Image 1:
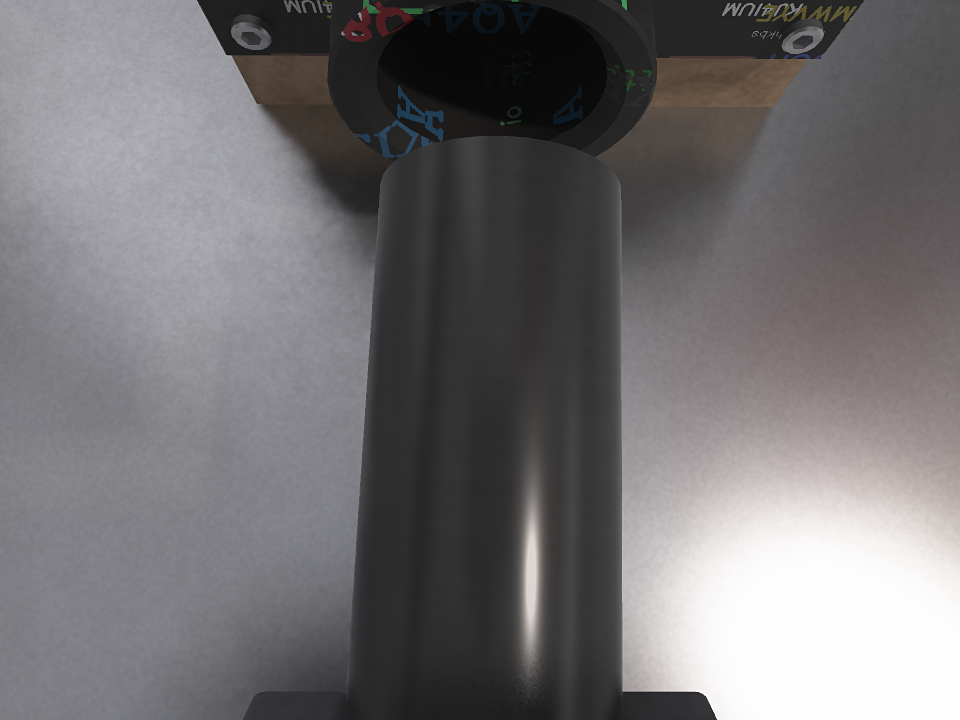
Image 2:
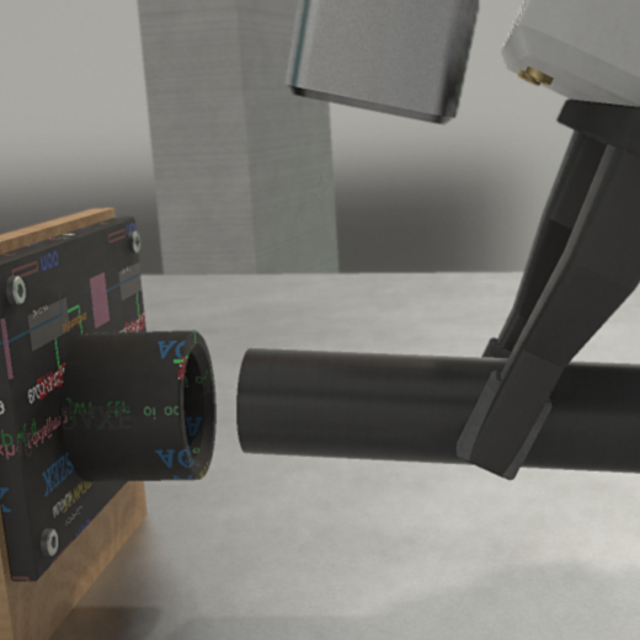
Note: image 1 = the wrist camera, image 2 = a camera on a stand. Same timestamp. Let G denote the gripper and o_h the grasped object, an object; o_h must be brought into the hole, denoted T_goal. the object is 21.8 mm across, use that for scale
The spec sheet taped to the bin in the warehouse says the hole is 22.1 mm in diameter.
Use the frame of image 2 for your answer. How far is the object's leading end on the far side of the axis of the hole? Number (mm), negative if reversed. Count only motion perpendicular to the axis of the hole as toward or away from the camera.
0.6

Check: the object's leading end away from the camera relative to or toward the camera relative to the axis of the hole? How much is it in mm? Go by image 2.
0.6 mm away

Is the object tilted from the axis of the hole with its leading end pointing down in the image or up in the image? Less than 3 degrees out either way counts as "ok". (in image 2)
Up

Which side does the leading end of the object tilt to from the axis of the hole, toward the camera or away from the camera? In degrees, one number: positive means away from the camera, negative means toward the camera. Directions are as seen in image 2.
1

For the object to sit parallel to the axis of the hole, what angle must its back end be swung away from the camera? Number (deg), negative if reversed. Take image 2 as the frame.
1

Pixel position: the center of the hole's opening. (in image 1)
(491, 103)

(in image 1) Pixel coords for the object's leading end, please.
(500, 197)

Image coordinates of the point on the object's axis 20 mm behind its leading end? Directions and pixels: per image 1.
(492, 414)

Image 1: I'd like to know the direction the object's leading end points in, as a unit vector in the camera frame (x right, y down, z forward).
[0.04, -0.98, 0.17]

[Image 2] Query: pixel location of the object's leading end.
(248, 400)

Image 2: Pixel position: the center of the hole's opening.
(199, 405)

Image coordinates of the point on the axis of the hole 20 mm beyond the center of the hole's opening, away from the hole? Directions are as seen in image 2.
(295, 402)

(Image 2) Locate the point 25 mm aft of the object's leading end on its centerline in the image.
(368, 406)

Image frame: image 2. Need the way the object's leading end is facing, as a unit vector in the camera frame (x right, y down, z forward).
[-0.99, -0.05, 0.11]

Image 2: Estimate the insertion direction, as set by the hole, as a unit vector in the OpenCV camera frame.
[-1.00, 0.02, 0.10]

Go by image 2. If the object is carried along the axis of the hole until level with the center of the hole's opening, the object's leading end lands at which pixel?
(200, 402)

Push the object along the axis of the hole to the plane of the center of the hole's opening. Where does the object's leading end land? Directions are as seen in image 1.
(499, 100)
